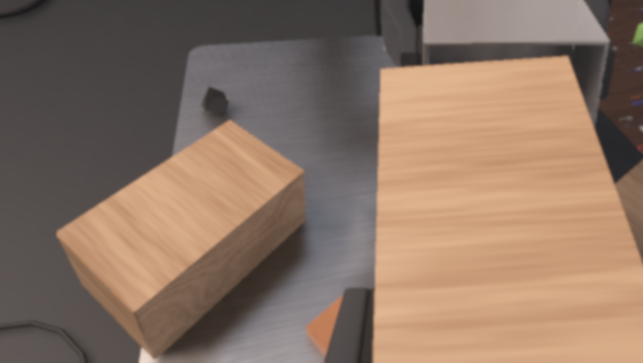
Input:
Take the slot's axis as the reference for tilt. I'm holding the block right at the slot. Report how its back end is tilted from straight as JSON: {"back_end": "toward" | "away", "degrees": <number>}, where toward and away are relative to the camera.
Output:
{"back_end": "away", "degrees": 15}

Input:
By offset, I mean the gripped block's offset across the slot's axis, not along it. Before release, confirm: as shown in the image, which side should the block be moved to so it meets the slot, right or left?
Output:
Right

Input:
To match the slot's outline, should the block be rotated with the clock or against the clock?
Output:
with

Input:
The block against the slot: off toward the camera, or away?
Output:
toward the camera

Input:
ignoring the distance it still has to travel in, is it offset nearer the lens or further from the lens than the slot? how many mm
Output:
nearer the lens, 5.3 mm

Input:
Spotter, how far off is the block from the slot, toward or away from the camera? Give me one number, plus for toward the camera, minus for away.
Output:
+5.3 mm
